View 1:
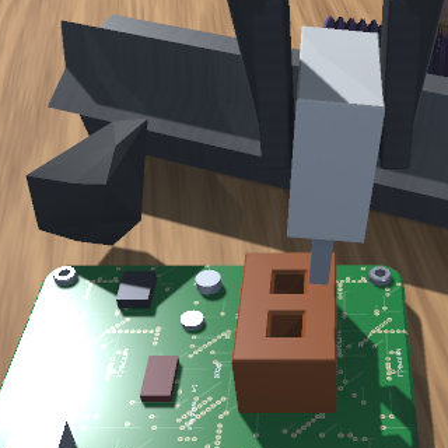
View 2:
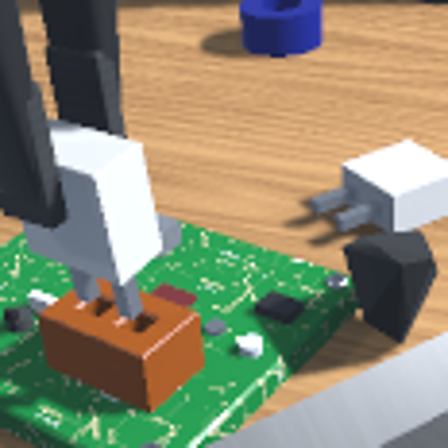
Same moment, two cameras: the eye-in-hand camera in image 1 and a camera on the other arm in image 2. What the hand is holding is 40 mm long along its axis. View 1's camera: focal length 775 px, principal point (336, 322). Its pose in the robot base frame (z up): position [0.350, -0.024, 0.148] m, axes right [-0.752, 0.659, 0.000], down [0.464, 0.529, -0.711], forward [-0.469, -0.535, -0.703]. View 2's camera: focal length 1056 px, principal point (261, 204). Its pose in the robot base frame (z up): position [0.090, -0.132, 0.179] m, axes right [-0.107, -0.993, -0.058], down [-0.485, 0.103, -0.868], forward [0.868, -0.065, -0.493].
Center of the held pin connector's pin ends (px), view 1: (319, 257)
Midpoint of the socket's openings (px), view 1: (287, 301)
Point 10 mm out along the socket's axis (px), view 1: (285, 262)
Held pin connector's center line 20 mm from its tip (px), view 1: (329, 169)
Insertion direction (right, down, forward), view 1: [0.00, 0.71, 0.70]
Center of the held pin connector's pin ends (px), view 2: (109, 304)
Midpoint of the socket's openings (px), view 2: (117, 312)
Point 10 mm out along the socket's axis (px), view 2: (111, 274)
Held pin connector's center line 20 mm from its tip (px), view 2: (90, 228)
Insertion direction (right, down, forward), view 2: [0.06, 0.87, 0.49]
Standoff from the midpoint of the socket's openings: 7.5 mm
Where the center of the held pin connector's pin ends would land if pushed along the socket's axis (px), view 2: (114, 333)
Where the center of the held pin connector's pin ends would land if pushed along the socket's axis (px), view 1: (319, 286)
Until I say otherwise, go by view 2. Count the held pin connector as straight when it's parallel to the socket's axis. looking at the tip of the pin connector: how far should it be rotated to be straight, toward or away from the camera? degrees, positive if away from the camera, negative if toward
-4.0°
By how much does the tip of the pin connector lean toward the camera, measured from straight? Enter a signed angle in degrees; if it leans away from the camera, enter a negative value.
-4.0°
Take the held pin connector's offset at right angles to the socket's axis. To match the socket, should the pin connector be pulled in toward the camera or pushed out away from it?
Pushed out
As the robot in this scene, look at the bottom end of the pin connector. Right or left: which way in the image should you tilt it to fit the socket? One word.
left
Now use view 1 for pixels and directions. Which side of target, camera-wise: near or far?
Far.
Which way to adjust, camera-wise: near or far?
Near.
